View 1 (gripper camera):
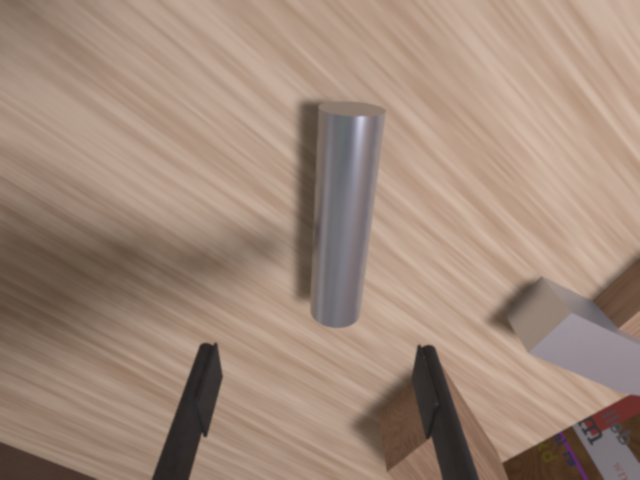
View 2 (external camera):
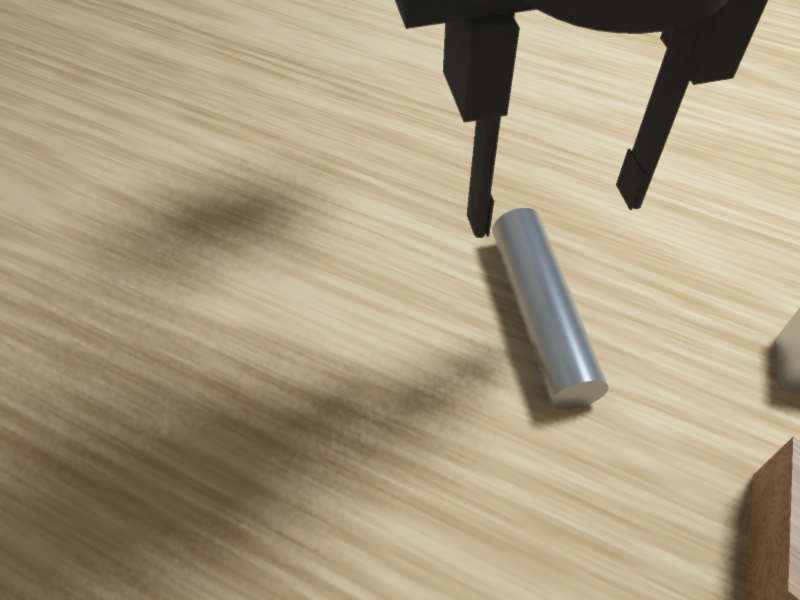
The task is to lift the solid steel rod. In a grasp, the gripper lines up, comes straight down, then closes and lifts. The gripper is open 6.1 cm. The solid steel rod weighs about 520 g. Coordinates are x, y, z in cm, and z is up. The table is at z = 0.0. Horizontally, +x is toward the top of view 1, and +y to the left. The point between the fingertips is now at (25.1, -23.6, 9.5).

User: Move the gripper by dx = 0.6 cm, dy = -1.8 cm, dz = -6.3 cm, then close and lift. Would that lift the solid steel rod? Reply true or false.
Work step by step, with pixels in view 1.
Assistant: Open fingertips: (289, 241) and (426, 242)
Their height above the table: 3.2 cm
Way in: clear.
Between the pads: nothing. They close 0.4 cm short of it.
Answer: false

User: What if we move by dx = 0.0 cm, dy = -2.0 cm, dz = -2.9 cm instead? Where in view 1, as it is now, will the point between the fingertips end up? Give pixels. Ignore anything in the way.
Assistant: (372, 301)

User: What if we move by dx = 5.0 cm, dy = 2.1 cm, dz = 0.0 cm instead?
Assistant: (232, 219)
